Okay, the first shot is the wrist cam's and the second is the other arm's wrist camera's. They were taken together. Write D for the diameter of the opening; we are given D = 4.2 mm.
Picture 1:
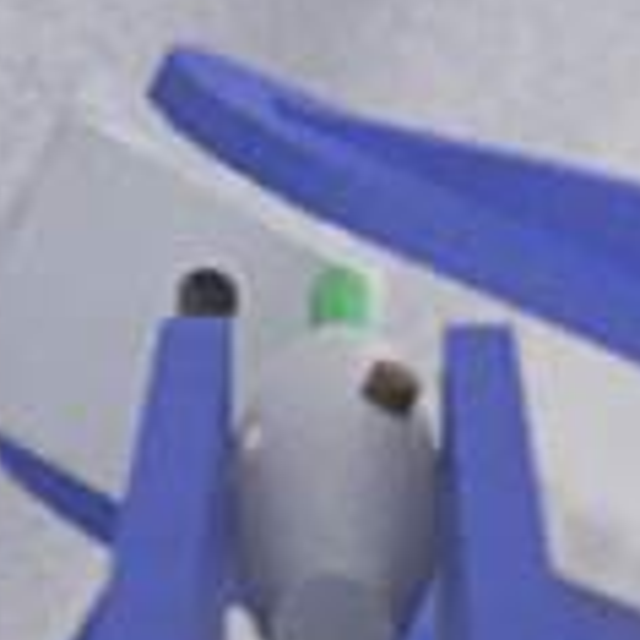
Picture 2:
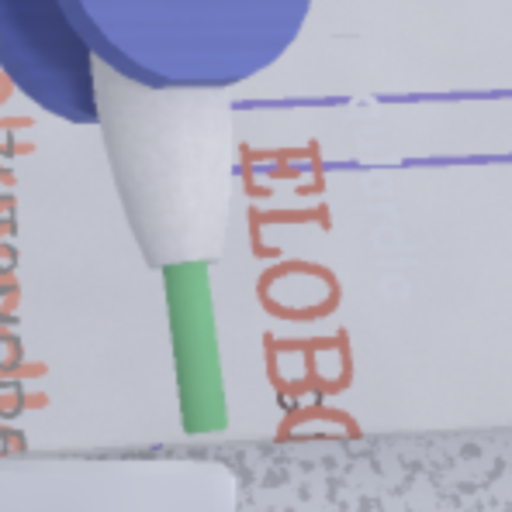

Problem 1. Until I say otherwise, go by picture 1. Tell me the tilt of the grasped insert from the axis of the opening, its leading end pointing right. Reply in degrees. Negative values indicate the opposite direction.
-1

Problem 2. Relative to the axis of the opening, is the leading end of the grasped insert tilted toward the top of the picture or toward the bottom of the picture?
up

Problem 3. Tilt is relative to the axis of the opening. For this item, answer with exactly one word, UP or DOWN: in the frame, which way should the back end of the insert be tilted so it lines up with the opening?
UP

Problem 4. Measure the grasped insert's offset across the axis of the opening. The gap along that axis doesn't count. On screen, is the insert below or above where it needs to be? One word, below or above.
above

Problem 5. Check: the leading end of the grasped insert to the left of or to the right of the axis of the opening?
right

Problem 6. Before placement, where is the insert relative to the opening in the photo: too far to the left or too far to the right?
It's too far to the right.
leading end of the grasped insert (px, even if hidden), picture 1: (339, 293)
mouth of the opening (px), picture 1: (206, 302)
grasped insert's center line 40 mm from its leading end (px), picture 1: (333, 579)
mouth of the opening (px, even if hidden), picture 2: (144, 469)
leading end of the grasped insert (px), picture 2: (206, 432)
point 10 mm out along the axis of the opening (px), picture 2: (145, 347)
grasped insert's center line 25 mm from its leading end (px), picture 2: (166, 127)
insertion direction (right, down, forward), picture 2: [-0.02, 0.92, -0.40]
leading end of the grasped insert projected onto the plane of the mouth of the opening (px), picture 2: (206, 463)
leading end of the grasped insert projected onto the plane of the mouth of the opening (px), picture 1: (340, 285)

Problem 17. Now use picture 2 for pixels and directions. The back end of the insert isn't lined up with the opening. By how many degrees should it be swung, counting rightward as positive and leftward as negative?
+8°

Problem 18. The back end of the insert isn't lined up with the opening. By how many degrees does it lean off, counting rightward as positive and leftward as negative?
-8°
